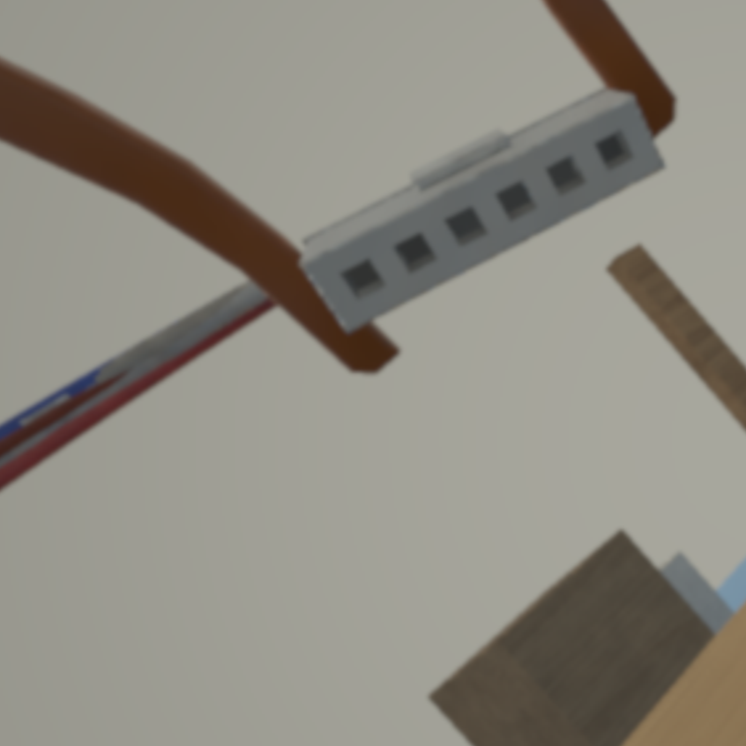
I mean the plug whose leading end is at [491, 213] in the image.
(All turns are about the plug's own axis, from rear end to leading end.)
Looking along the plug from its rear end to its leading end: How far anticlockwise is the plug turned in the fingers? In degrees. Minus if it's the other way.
12
